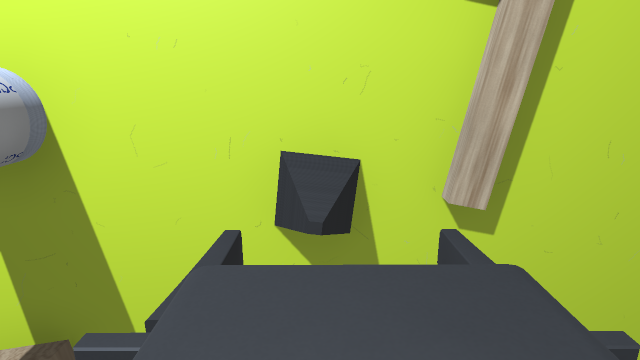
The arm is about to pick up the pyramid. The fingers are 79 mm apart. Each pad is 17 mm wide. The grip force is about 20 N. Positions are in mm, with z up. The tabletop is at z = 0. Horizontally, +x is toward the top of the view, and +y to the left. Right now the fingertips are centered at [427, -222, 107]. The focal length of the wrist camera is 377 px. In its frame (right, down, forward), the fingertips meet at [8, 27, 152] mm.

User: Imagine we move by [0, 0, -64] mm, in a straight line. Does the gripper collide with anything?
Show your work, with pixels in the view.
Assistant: Path of the gripper's tip: [340, 248] to [334, 198]
Height above the table: 107 mm to 44 mm
Nothing is in the way.
Answer: No

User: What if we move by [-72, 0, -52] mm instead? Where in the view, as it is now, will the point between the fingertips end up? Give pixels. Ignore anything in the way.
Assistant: [334, 321]

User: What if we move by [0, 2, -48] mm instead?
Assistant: [331, 208]

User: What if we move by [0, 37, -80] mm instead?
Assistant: [272, 190]

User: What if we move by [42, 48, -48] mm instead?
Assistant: [240, 128]

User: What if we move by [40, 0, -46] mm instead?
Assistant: [336, 132]

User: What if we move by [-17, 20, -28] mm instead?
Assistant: [296, 254]

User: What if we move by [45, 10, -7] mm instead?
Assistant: [314, 133]

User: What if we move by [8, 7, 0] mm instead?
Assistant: [323, 229]
